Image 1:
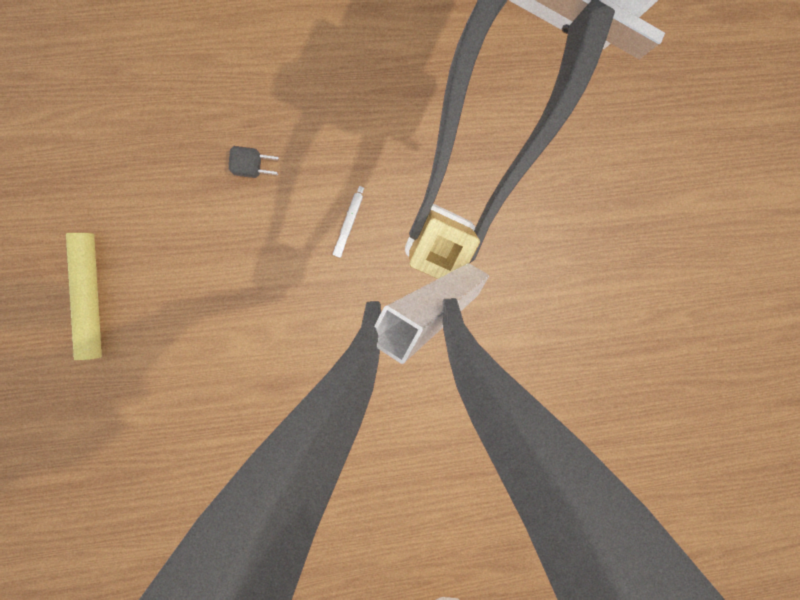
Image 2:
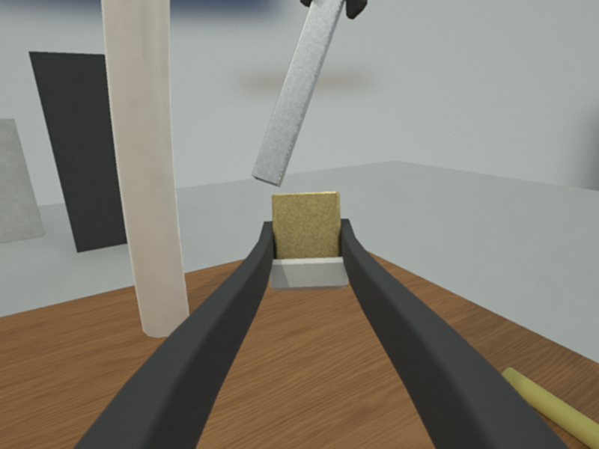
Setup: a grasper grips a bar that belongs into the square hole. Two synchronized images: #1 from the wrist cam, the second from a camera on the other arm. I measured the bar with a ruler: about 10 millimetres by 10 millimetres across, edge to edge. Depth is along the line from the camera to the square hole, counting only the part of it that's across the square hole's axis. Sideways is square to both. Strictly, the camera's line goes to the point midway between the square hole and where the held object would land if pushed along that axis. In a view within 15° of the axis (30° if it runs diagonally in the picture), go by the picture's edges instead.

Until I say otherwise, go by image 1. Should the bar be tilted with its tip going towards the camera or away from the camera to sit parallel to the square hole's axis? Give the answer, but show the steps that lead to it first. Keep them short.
Tip at x=472, y=279
50 mm back along its center line: x=439, y=302
If it were straight, that would be at x=494, y=330
The difference has a component of 40.8 px towards the camera
At about 3.08 px/mm, that's 40.8 / 3.08 = 13.2 mm
Its rear end leans asin(13.2 / 50) = 15° that way, so its tip points away from the camera
=> Towards
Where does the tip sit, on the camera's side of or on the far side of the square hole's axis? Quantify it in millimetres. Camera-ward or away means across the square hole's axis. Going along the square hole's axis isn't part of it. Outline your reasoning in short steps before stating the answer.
Image 1: tip at x=472, y=279, square hole at x=444, y=253
Image 2: tip at x=266, y=181, square hole at x=305, y=196
Let g be the gap along the axis, d the offset away from image 1's camera, and s the offset to the right in image 1
s ≈ 6.7 mm
In image 1 it looks 13.4 mm out along the axis: 0.26 g + 0.96 d - 0.06 s = 13.4
In image 2 it looks 5.7 mm out along the axis: 1.0 g - 0.06 d + 0.07 s = 5.7
Solving: g = 6.0 mm, d = 12.8 mm
=> Far side, 12.8 mm
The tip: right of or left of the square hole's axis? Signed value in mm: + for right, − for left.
6.7
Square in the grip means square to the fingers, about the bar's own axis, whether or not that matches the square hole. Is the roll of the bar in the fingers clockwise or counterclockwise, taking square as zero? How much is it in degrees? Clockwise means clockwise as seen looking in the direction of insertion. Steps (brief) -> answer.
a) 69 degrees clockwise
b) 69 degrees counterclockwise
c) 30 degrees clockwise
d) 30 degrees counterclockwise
Across its tip, its midline runs from x=461, y=273 to x=483, y=286
Square in the fingers, that would run from x=460, y=279 to x=485, y=279
So it's rolled about 30° clockwise
=> c
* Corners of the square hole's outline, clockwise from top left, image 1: x=437, y=234, x=463, y=246, x=450, y=271, x=425, y=260
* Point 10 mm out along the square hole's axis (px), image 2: x=304, y=167
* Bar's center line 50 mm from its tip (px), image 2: x=311, y=51
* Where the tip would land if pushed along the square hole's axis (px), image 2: x=266, y=198
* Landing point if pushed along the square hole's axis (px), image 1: x=470, y=275
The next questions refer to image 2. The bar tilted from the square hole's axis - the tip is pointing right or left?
Left
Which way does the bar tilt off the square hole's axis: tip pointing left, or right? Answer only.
Left
